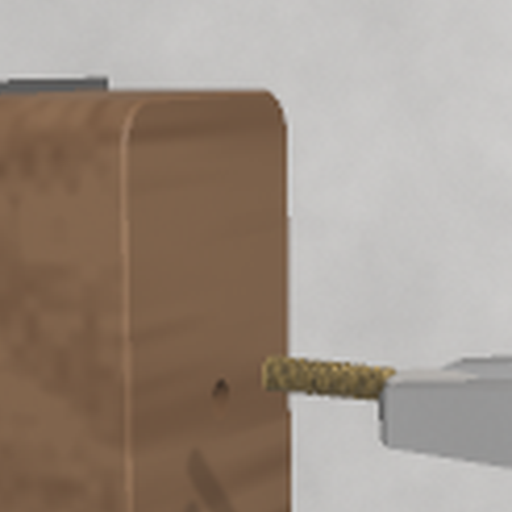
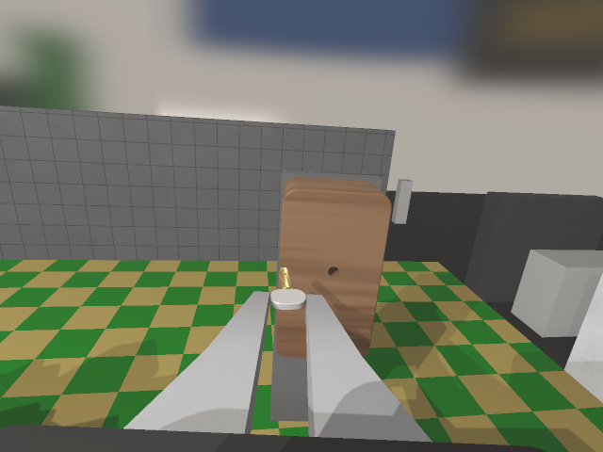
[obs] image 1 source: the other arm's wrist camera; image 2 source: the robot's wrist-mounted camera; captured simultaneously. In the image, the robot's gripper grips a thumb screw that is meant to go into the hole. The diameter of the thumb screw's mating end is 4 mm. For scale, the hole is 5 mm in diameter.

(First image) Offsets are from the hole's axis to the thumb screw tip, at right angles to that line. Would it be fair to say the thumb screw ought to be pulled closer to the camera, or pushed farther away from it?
pushed
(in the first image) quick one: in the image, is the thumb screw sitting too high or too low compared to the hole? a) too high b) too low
a
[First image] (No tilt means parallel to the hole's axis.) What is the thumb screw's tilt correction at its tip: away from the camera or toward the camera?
The tip needs 5.8° away from the camera.
